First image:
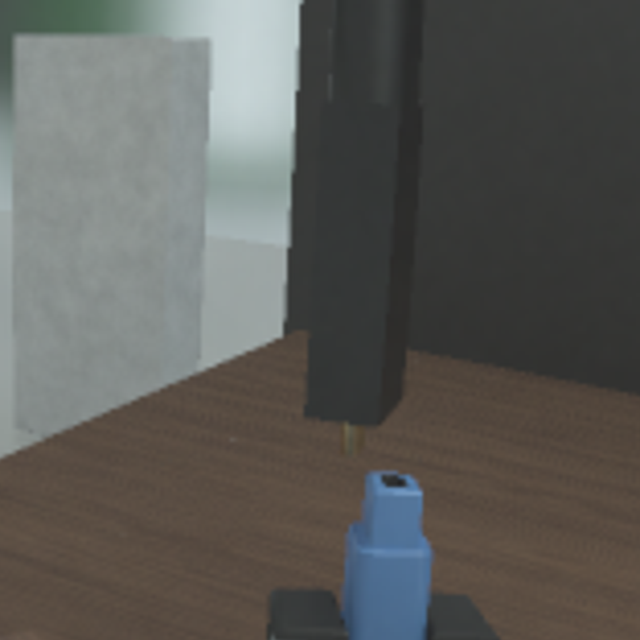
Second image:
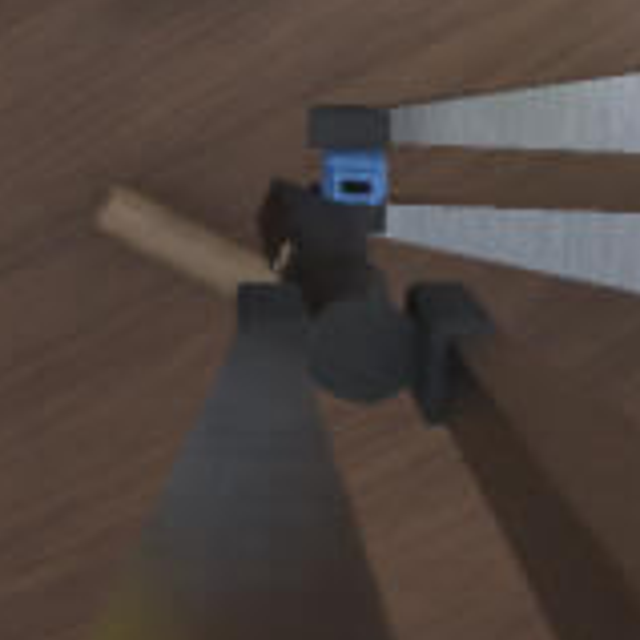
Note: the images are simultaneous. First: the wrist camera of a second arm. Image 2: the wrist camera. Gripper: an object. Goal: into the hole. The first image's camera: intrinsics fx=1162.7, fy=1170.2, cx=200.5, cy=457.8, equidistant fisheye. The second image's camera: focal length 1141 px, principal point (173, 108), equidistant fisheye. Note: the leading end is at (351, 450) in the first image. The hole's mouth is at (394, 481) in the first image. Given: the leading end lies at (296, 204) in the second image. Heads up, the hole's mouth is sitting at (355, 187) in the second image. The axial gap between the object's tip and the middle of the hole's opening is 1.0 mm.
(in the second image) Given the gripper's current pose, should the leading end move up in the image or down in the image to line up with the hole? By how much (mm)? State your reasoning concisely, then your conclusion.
Leading end at (296, 204), hole at (355, 187)
Gap along the axis ≈ 1.0 mm
Pushed straight in, it lands at (296, 203)
Its miss has a component of 17.4 px down in the image
Scale that way ≈ 5.57 px/mm
Offset = 17.4 / 5.57 = 3.1 mm
Answer: 3.1 mm up

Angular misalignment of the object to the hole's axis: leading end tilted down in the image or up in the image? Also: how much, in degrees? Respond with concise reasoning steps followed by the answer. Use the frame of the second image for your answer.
Leading end at (296, 204)
50 mm back along its center line: (331, 282)
If it were straight, that would be at (286, 279)
The difference has a component of 3.0 px down in the image
At about 7.24 px/mm, that's 3.0 / 7.24 = 0.4 mm
Its back end leans asin(0.4 / 50) = 0° that way
Answer: 0°
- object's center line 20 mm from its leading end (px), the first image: (364, 272)
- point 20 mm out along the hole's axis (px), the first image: (407, 287)
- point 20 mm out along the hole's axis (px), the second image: (358, 210)
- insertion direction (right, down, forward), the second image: [0.13, -0.11, 0.98]
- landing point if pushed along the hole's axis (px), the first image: (351, 459)

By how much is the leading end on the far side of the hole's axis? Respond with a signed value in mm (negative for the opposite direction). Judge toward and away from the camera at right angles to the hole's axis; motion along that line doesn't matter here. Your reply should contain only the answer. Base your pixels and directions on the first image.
9.7

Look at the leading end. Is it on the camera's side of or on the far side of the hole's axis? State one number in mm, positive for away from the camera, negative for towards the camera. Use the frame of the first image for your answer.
9.7
